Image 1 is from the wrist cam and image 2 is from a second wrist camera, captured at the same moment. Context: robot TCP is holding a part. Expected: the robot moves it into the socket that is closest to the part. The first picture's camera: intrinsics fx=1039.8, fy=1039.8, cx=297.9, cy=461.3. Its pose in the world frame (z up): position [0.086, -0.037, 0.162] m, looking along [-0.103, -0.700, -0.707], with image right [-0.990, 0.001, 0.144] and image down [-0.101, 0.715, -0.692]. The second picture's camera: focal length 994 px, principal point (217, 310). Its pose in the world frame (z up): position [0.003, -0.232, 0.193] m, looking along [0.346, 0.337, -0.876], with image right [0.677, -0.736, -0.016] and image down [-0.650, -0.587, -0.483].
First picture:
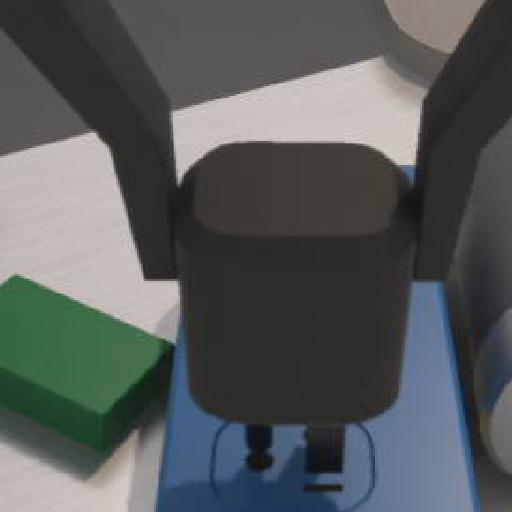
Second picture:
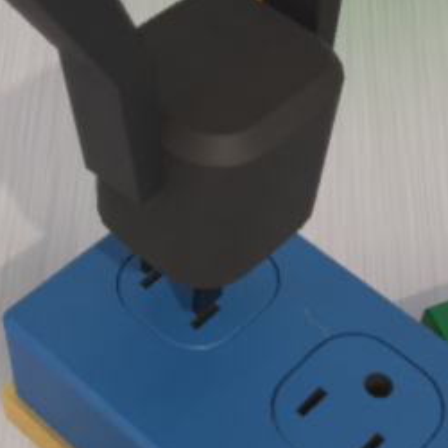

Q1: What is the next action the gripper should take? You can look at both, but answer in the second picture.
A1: It's lined up and straight, so guide it straight in.
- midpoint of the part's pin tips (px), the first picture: (293, 445)
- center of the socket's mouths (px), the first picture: (293, 460)
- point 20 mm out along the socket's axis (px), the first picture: (294, 373)
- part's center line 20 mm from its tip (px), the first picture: (294, 354)
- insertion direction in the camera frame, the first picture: [-0.01, 0.70, 0.71]
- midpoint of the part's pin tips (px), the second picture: (200, 268)
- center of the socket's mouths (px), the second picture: (198, 280)
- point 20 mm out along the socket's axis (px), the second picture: (205, 210)
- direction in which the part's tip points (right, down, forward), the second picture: [-0.07, 0.57, 0.82]
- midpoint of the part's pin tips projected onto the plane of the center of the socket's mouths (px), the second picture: (199, 280)
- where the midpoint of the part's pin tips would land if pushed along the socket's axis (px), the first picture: (293, 460)

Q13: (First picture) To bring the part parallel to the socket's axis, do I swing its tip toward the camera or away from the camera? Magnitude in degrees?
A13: 0°
